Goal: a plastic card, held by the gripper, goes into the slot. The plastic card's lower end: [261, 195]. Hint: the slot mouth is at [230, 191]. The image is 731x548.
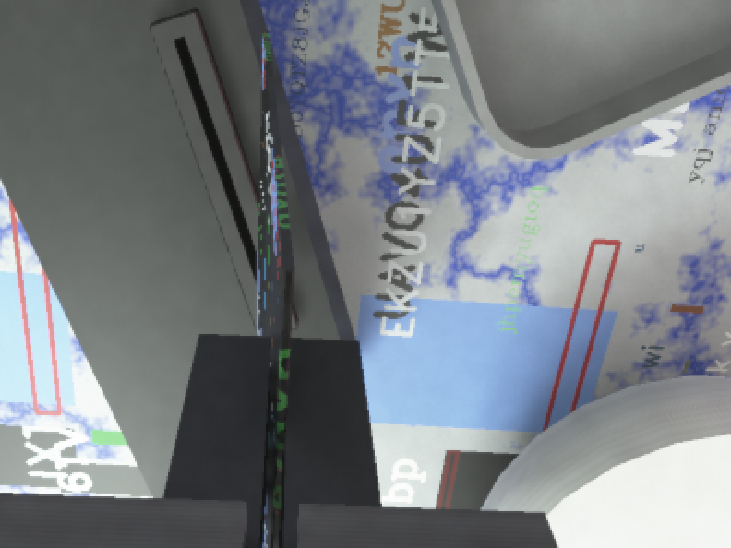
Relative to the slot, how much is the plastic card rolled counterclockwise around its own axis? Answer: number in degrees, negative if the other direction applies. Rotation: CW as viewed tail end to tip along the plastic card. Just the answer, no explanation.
-19

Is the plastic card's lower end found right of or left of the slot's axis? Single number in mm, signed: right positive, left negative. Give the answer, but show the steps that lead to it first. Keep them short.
Tip at [261, 195], slot at [230, 191]
Gap along the axis ≈ 10.8 mm
Pushed straight in, it lands at [264, 179]
Its miss has a component of 30.4 px right
Scale that way ≈ 5.33 px/mm
Offset = 30.4 / 5.33 = 5.7 mm
=> +5.7

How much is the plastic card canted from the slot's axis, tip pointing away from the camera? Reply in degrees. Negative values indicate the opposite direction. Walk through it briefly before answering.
Tip at [261, 195]
50 mm back along its center line: [268, 338]
If it were straight, that would be at [245, 306]
The difference has a component of 26.7 px farther from the camera
At about 7.1 px/mm, that's 26.7 / 7.1 = 3.8 mm
Its tail end leans asin(3.8 / 50) = 4° that way, so its tip points closer to the camera
=> -4

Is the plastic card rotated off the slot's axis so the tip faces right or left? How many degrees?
4° left

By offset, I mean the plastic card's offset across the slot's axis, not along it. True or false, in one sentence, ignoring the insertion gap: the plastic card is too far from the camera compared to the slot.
False, it is not too far from the camera.

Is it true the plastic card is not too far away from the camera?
Yes

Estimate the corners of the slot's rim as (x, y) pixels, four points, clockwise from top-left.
[173, 41], [184, 37], [278, 318], [268, 320]

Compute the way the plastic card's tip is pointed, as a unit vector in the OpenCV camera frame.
[-0.06, -0.61, 0.79]

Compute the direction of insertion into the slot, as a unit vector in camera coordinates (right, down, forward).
[-0.01, -0.53, 0.84]

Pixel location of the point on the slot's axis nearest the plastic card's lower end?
[226, 208]
